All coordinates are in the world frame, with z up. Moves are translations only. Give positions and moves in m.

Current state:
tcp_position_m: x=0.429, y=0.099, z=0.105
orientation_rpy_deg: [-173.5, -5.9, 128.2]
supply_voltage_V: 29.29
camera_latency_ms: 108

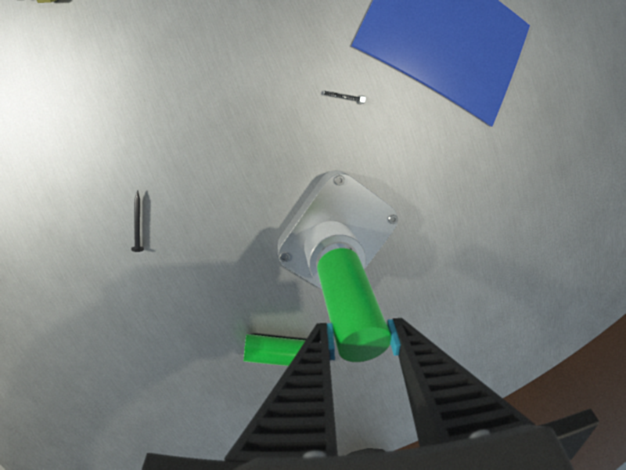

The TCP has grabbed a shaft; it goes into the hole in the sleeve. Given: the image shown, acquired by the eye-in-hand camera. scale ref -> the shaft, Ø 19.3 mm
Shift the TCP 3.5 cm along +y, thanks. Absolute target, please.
x=0.429, y=0.134, z=0.105
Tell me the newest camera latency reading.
108 ms
